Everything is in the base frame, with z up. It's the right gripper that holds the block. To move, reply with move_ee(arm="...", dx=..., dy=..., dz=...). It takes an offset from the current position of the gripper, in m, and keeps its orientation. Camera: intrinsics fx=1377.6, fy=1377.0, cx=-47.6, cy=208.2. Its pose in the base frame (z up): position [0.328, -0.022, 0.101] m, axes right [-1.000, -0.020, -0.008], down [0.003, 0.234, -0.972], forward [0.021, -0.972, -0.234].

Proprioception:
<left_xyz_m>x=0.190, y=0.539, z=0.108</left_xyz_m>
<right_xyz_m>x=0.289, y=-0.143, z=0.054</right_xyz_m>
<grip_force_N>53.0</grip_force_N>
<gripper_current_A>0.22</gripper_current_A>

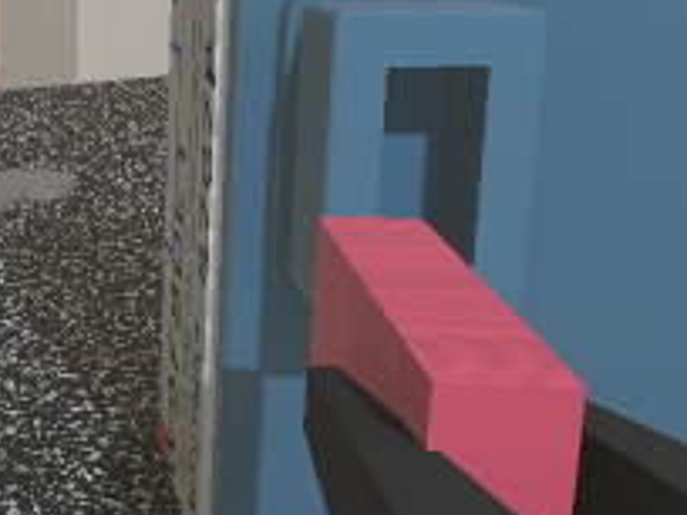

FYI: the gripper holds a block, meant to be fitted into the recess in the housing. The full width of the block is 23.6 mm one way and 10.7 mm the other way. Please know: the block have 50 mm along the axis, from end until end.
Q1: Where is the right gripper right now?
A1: x=0.289, y=-0.143, z=0.054

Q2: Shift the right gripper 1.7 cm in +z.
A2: move_ee(arm="right", dx=0.000, dy=0.000, dz=0.017)

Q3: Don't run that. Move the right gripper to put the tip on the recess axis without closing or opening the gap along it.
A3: move_ee(arm="right", dx=-0.013, dy=0.000, dz=0.012)
